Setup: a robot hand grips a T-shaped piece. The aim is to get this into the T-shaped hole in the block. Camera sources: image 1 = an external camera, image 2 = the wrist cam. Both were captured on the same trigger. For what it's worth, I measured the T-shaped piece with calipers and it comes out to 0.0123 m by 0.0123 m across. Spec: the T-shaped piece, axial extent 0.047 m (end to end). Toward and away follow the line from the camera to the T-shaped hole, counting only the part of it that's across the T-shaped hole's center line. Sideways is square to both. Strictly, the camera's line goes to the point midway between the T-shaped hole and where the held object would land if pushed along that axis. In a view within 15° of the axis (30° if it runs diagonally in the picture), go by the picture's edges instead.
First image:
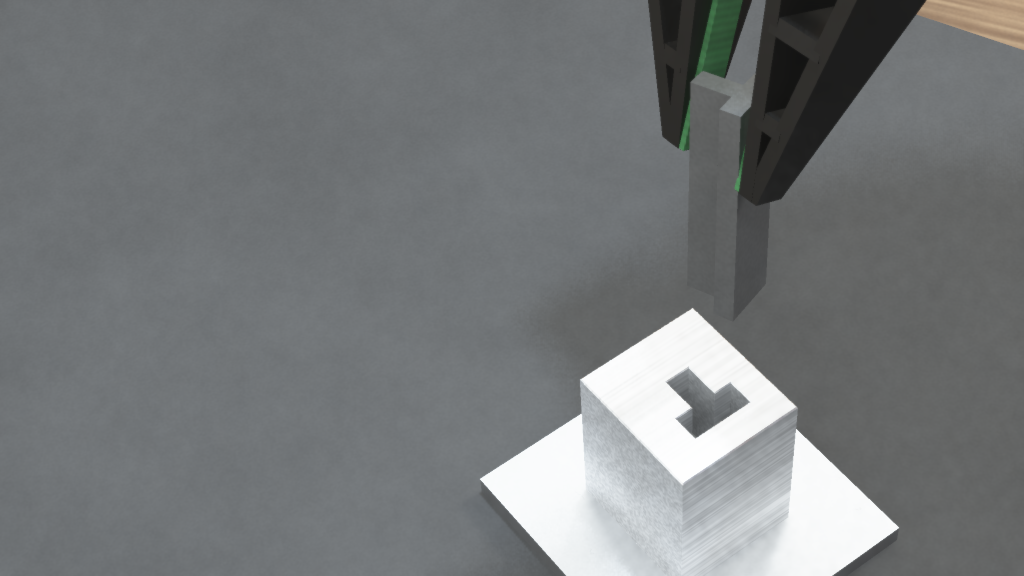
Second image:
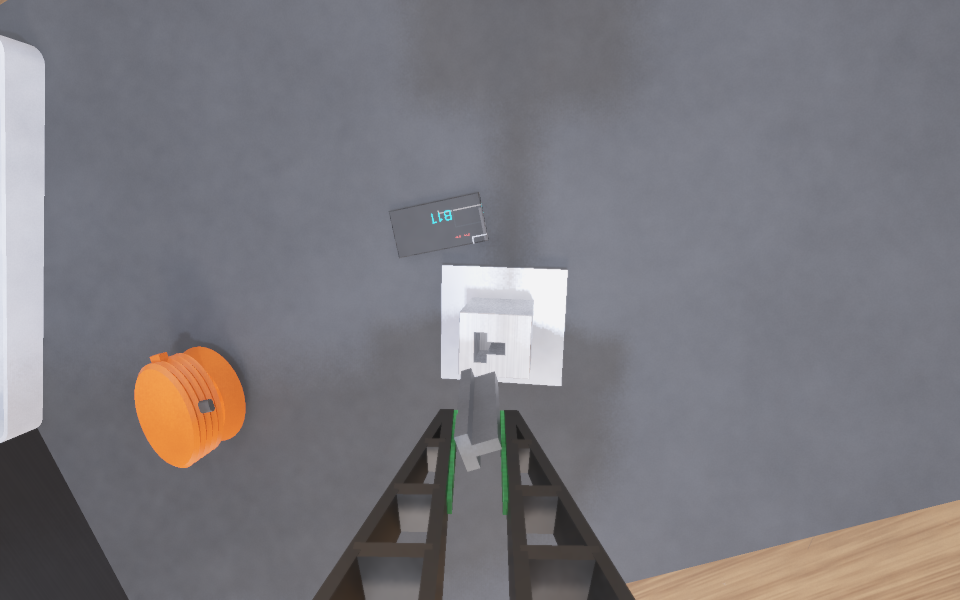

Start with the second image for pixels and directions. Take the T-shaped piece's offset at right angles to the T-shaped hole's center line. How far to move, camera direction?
4.3 mm toward the camera.
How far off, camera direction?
4.3 mm too far from the camera.
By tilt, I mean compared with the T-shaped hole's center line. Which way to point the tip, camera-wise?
Away from the camera.
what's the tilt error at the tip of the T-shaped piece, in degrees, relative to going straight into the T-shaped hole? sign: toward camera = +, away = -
+3°
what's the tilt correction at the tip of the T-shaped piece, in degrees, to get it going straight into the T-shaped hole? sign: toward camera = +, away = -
-3°
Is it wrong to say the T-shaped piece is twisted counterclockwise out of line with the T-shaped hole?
No
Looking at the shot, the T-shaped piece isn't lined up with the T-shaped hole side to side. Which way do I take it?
Left
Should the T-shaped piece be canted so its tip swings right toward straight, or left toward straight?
Right
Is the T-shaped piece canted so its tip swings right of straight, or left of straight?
Left
